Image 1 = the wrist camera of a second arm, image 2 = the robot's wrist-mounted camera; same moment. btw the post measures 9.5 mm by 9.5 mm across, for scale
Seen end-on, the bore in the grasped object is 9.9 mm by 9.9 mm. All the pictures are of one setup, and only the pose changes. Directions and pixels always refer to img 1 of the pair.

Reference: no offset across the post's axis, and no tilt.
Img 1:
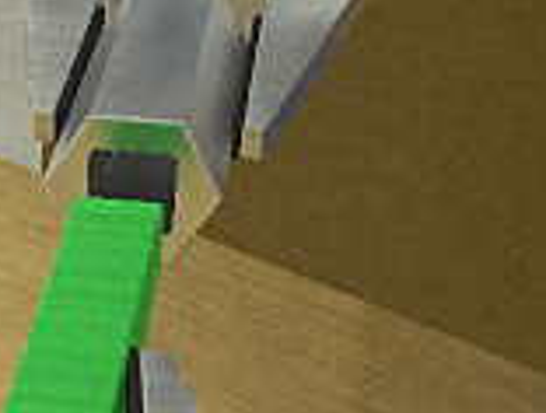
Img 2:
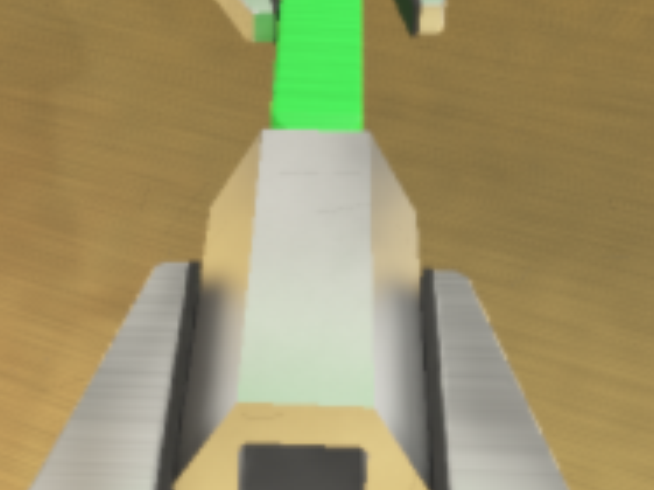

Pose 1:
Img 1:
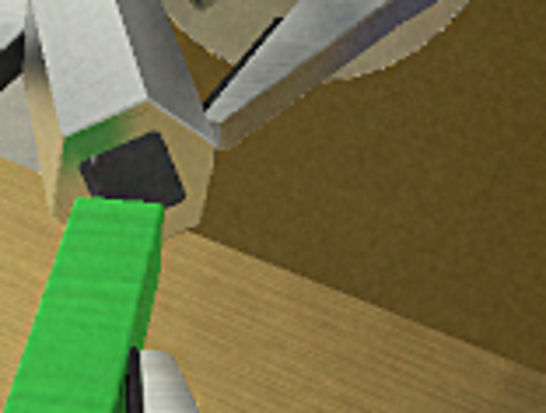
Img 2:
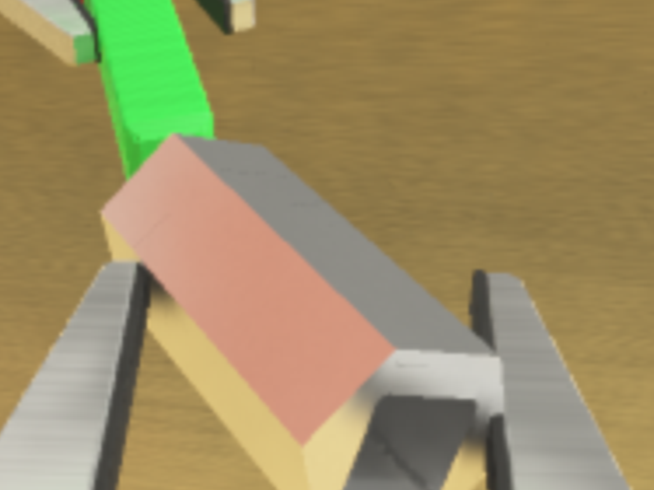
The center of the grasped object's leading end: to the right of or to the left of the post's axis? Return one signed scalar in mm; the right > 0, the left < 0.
-0.1
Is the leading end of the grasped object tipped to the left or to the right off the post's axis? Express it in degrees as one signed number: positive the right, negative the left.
15
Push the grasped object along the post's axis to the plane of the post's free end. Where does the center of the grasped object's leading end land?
(118, 233)
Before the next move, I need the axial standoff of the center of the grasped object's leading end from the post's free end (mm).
11.9

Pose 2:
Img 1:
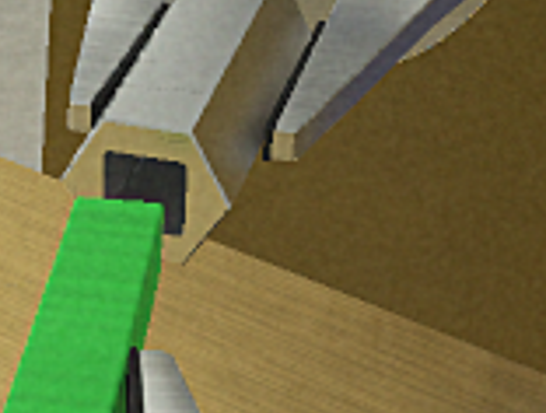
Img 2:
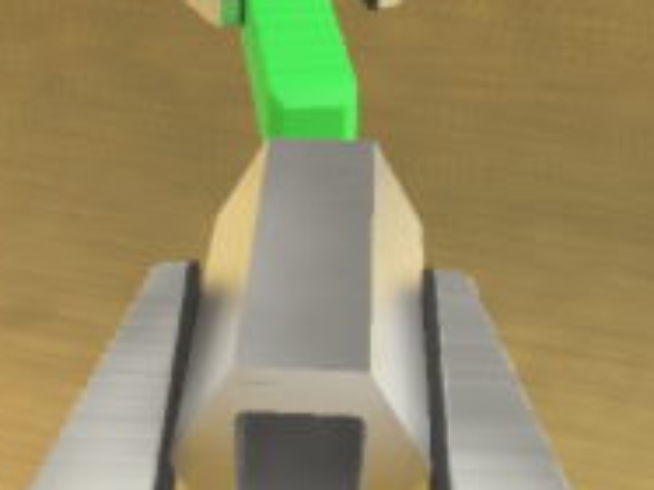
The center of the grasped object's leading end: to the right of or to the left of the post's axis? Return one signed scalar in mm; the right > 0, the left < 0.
1.4
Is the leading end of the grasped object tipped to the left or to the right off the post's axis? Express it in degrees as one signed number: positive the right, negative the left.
-8
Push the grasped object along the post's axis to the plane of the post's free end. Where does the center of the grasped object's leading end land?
(128, 252)
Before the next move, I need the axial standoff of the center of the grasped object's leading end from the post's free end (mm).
13.4

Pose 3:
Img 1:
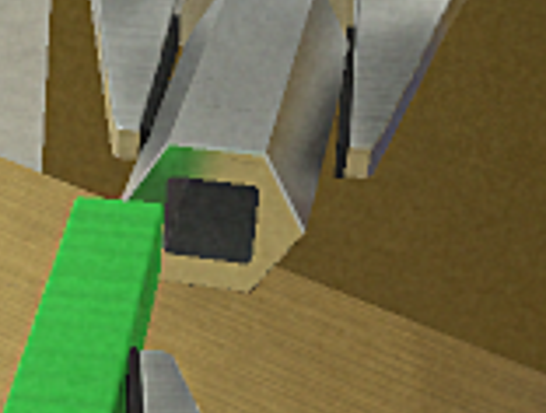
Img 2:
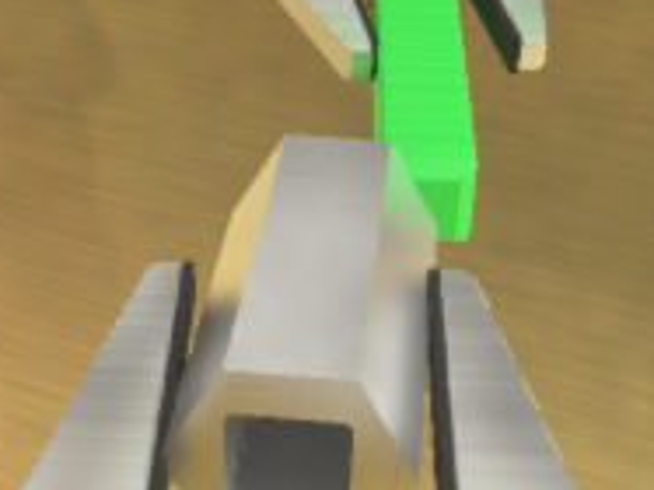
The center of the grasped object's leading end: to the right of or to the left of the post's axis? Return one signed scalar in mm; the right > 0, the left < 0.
9.1
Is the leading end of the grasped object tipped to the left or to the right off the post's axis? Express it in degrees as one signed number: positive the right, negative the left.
-4
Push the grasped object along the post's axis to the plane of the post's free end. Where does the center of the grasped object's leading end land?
(206, 236)
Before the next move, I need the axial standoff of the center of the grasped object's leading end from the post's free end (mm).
3.5

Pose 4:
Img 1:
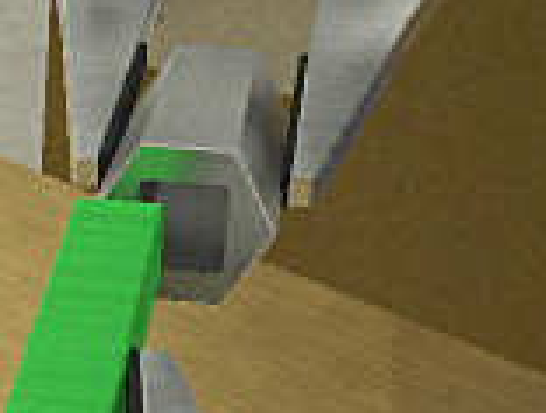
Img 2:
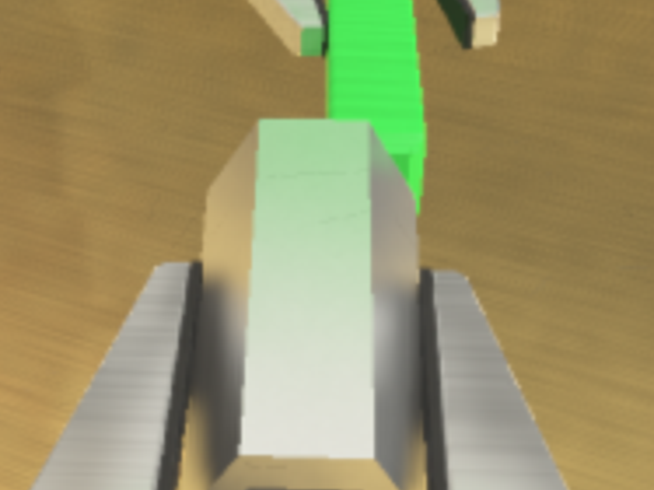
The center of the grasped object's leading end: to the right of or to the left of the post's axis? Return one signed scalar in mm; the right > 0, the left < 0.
6.2
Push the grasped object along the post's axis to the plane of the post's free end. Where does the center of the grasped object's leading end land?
(178, 237)
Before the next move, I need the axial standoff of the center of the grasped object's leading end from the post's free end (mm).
2.3
